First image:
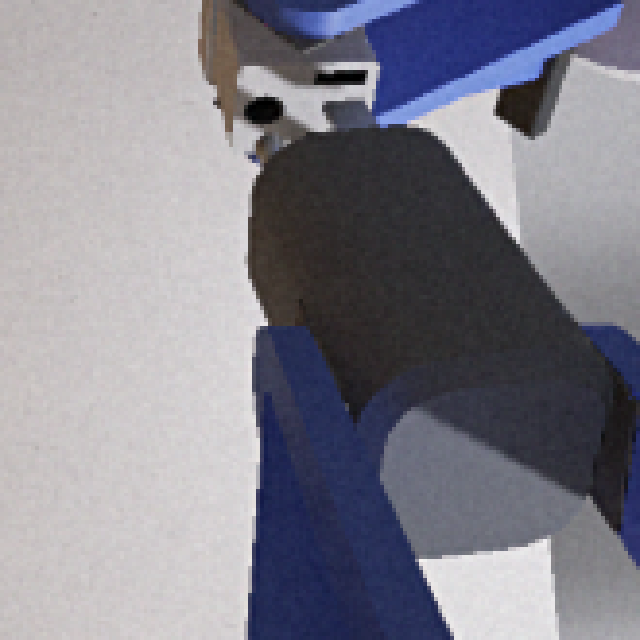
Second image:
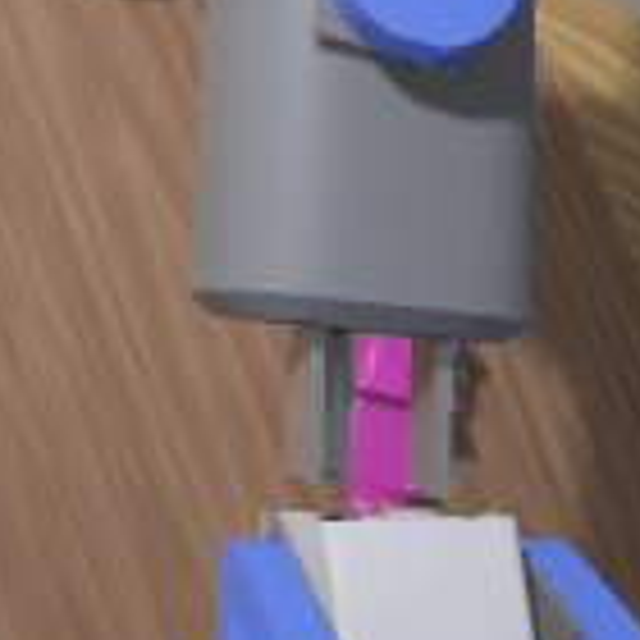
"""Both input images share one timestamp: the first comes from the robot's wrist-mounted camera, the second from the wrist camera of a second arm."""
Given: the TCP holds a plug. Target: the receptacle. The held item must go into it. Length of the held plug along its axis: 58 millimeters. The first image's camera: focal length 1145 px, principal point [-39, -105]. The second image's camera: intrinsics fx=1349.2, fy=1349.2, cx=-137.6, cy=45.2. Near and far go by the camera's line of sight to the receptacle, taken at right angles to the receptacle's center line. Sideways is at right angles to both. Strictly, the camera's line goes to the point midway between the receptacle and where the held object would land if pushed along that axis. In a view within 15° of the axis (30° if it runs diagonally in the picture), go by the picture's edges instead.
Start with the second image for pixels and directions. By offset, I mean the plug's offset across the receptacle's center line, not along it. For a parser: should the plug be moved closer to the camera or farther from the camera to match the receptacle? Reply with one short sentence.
It should be moved farther from the camera.
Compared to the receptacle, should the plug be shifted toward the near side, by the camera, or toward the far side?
Toward the far side, 1 mm.
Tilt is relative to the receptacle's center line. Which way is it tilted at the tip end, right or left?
left
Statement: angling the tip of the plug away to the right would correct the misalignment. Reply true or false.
true
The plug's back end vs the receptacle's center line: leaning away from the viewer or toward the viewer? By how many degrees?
3° toward
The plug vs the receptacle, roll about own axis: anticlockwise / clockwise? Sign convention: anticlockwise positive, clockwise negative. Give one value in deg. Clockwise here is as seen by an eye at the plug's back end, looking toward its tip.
0
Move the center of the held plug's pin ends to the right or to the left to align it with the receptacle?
right
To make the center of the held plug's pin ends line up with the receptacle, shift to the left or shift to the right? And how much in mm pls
3 mm right
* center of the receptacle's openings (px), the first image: [302, 109]
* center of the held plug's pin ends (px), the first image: [305, 139]
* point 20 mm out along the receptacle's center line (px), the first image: [335, 210]
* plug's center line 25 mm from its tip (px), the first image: [368, 255]
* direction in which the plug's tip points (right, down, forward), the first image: [-0.07, -0.44, 0.90]
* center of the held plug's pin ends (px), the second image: [345, 482]
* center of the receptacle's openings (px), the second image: [380, 515]
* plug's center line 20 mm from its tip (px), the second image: [352, 287]
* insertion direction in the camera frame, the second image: [0.03, 0.96, -0.29]
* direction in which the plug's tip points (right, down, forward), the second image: [-0.11, 0.97, -0.20]
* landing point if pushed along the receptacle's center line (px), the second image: [349, 516]
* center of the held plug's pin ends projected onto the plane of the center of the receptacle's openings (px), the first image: [300, 124]
